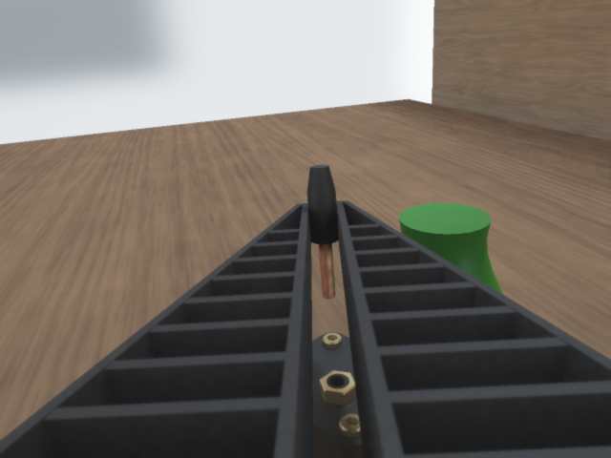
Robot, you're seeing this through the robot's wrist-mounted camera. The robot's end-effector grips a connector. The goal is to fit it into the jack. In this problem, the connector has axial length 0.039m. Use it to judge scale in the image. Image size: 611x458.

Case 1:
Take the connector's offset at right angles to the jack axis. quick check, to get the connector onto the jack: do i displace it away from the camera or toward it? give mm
toward the camera, 20.6 mm
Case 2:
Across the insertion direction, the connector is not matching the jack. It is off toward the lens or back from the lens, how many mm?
Back from the lens, 20.6 mm.
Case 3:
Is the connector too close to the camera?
No.
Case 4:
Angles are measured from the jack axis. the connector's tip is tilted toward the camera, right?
yes
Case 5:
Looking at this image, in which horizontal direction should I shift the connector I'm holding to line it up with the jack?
To the right.
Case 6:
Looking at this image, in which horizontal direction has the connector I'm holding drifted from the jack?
To the left.
